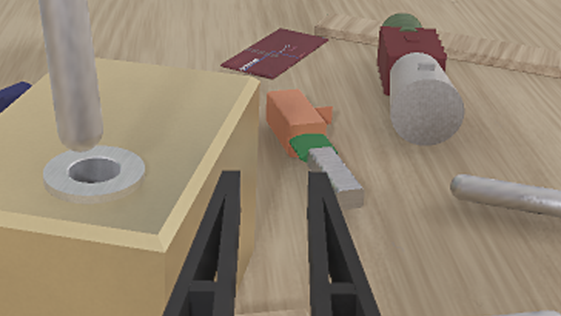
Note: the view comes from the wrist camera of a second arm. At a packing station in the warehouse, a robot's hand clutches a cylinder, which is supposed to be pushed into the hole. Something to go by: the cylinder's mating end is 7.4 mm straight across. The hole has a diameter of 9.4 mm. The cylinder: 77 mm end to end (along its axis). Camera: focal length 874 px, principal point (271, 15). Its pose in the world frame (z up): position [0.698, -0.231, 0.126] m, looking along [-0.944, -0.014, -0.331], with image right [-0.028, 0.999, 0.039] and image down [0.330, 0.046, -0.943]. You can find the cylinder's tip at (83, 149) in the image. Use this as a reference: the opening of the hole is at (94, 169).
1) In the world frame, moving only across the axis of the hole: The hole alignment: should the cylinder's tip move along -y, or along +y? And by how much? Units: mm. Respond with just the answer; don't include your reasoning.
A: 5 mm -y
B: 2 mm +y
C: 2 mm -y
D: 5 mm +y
C
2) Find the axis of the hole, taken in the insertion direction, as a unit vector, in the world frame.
[0.00, 0.00, -1.00]
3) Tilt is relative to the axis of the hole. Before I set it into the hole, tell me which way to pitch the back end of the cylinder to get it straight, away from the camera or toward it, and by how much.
Toward the camera by 4°
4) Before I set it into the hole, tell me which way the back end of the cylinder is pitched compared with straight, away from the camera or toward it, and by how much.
Away from the camera by 4°
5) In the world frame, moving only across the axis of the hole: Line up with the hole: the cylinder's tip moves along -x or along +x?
-x
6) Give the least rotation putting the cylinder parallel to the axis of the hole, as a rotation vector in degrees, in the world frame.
[-6, 2, 0]
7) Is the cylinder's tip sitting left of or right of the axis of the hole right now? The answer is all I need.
Left
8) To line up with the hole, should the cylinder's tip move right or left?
Right
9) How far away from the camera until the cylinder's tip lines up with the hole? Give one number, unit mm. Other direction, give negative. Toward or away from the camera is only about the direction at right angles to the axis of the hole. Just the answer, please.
14
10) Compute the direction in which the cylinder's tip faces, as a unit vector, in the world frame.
[0.04, 0.10, -0.99]
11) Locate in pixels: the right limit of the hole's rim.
(120, 167)
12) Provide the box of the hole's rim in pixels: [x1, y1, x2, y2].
[68, 156, 120, 182]
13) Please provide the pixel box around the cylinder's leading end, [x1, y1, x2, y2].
[72, 145, 93, 154]
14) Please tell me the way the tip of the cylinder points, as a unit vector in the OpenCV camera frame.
[0.06, 0.95, 0.29]
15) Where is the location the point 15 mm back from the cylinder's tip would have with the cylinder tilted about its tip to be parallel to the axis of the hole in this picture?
(80, 64)
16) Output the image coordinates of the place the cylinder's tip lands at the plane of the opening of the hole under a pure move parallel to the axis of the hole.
(85, 211)
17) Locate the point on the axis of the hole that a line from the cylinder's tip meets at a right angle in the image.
(92, 111)
